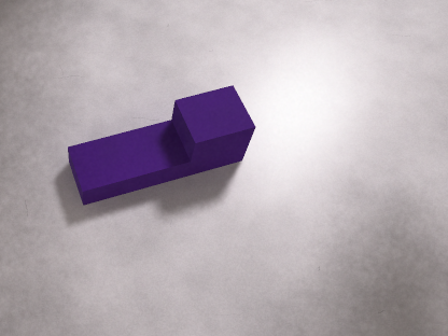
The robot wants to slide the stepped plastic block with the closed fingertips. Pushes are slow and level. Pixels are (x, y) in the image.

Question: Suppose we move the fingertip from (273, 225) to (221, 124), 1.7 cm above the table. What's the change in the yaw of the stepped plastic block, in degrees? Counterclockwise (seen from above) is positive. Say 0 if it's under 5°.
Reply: 31
